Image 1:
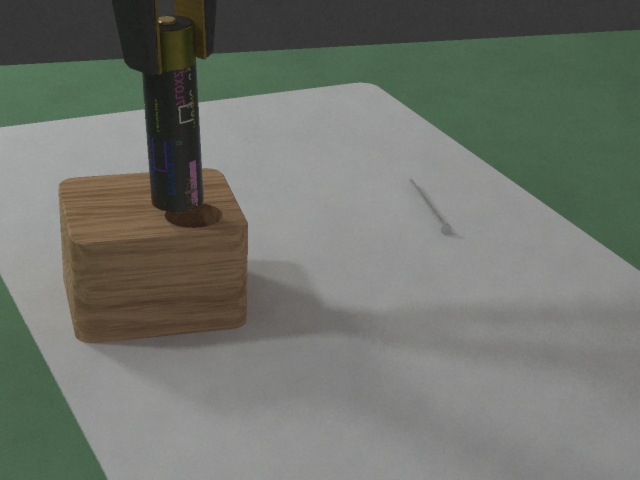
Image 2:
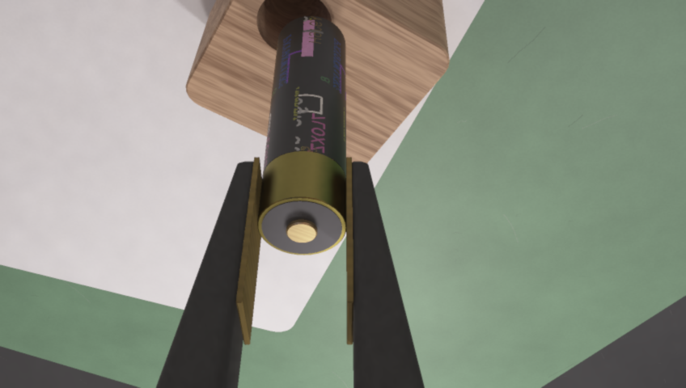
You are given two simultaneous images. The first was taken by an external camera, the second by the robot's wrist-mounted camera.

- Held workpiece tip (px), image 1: [177, 201]
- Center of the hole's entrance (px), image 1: [193, 215]
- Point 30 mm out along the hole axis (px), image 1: [193, 136]
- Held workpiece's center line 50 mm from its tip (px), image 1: [168, 66]
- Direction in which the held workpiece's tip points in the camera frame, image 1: [0.01, 0.89, 0.46]
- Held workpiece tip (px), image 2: [311, 44]
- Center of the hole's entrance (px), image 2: [294, 23]
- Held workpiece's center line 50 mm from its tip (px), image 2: [304, 176]
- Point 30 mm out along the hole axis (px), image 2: [283, 89]
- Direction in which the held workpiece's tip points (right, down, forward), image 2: [0.00, -0.73, 0.69]
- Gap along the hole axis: 6.0 mm
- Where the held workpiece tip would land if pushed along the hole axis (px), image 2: [313, 32]
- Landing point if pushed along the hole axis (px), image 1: [177, 216]

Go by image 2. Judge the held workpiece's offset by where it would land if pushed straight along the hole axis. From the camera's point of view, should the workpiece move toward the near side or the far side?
Toward the near side.

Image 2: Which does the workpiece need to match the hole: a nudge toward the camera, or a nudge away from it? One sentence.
It needs a nudge toward the camera.

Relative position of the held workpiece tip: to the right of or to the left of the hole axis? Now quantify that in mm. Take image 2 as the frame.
Right, 5.4 mm

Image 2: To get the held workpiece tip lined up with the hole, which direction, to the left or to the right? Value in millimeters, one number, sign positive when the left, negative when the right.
5.4

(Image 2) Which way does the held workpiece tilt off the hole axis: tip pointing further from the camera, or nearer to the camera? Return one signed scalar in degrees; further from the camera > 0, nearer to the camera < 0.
-1

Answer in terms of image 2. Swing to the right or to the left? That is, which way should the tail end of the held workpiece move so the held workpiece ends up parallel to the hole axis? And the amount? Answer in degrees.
Left, 3 degrees
